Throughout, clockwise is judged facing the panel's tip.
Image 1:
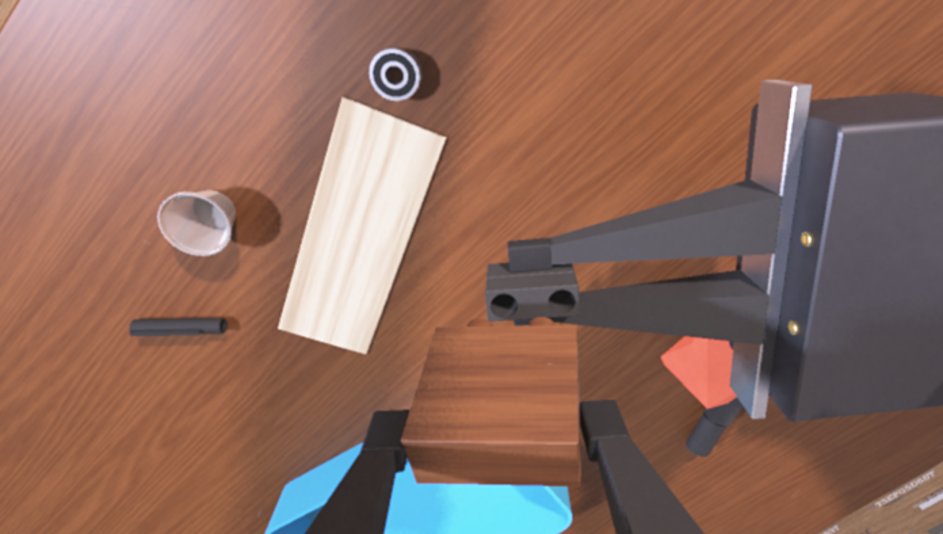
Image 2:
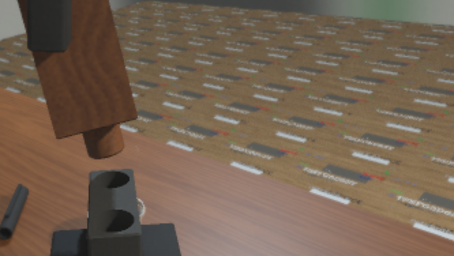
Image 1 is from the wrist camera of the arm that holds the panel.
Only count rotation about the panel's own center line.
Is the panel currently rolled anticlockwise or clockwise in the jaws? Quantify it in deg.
5.8° clockwise
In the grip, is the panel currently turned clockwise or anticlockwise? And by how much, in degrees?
5.8° clockwise
